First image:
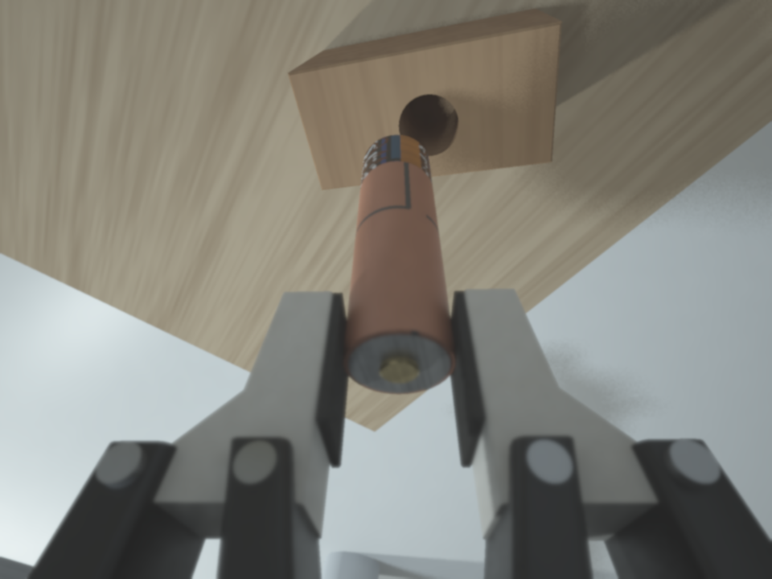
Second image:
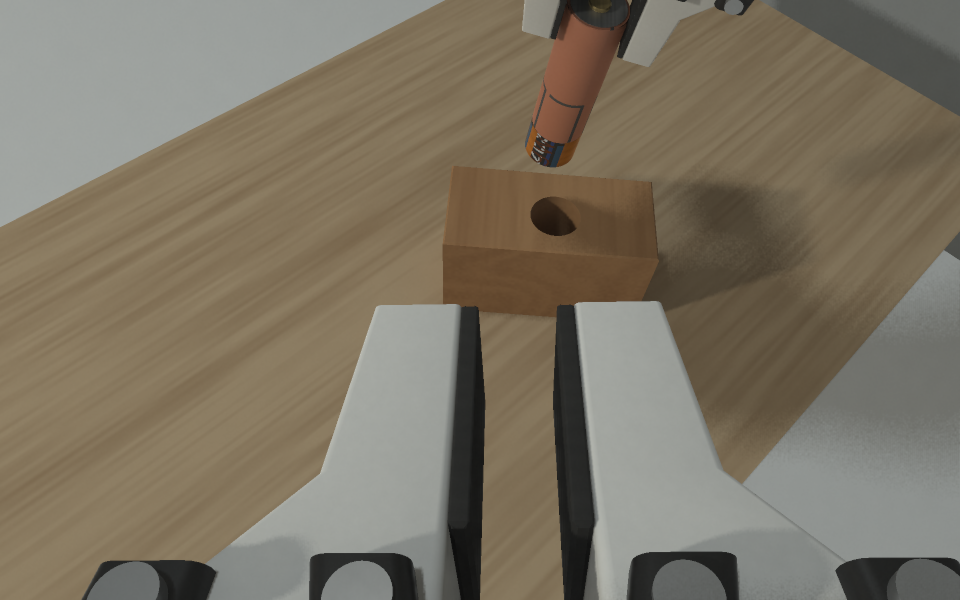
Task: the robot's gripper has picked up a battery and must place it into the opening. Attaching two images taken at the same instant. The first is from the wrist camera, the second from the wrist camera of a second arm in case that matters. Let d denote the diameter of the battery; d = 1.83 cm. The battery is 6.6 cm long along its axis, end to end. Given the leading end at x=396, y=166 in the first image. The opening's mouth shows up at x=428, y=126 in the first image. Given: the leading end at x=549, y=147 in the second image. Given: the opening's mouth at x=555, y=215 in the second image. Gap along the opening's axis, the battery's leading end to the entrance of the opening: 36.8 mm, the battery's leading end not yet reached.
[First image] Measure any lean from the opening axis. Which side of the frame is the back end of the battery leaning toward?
Right
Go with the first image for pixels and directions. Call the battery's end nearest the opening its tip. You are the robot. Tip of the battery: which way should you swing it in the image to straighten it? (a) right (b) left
a
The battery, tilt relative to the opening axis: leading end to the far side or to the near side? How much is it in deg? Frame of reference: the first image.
Near side, 6°
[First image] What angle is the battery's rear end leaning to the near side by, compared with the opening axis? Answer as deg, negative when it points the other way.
-6
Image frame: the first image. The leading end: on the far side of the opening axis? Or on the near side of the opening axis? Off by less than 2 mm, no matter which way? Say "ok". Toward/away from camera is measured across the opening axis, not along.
ok
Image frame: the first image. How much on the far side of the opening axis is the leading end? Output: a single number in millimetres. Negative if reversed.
1.3
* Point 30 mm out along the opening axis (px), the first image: x=423, y=158
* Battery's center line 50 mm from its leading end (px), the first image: x=398, y=299
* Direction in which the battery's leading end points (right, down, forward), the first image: [0.01, -0.71, 0.70]
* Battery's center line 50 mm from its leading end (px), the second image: x=585, y=45
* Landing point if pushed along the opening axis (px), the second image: x=538, y=212
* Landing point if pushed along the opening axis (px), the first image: x=407, y=125
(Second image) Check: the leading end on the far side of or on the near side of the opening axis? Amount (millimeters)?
Far side, 0.3 mm
